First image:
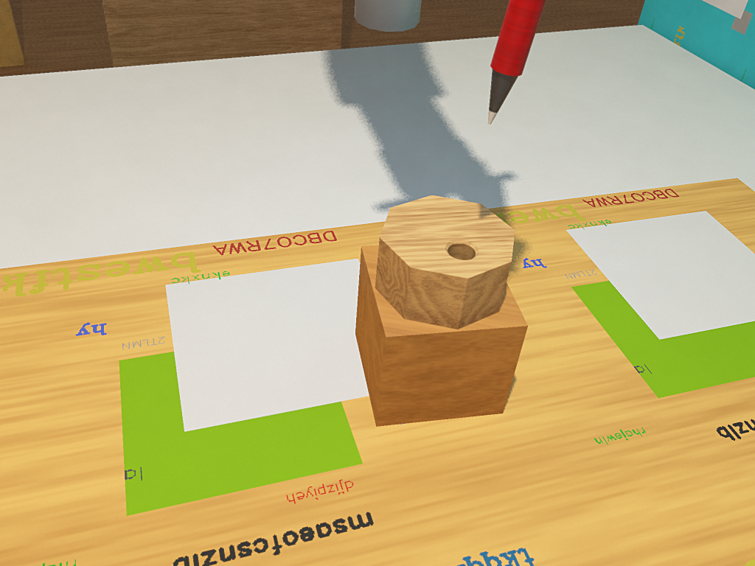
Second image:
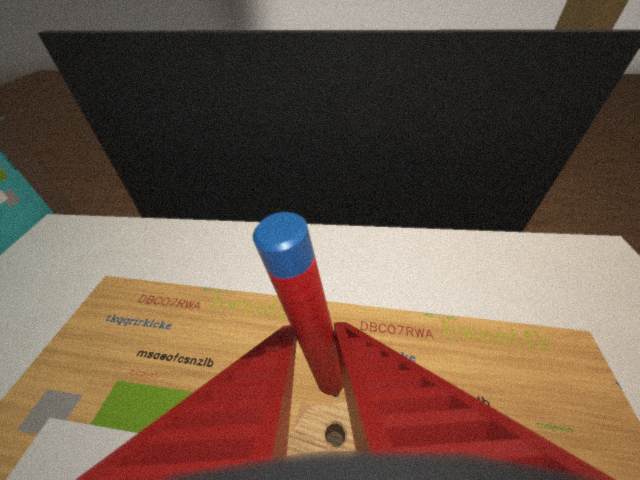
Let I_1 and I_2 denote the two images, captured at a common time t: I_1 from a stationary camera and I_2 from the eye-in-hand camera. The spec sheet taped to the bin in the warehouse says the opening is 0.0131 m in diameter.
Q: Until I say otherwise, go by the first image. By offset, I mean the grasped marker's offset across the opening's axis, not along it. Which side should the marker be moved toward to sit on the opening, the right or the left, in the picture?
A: left
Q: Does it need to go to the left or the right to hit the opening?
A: left
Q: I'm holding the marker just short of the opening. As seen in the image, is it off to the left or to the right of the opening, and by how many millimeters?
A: To the right, 2 mm
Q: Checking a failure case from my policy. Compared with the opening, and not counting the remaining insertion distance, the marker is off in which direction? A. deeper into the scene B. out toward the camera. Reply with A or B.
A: B
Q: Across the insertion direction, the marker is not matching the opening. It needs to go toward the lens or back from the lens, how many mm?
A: Back from the lens, 1 mm.
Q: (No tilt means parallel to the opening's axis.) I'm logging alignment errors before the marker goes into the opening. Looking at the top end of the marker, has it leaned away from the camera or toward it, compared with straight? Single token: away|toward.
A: away
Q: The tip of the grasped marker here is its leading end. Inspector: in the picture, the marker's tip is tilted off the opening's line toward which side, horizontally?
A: Left
